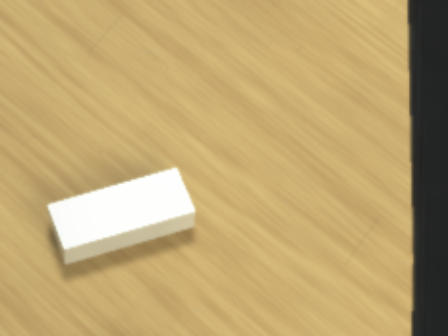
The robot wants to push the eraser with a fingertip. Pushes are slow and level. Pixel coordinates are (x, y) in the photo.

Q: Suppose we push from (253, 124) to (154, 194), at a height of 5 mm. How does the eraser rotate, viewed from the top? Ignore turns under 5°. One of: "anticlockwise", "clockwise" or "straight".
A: straight
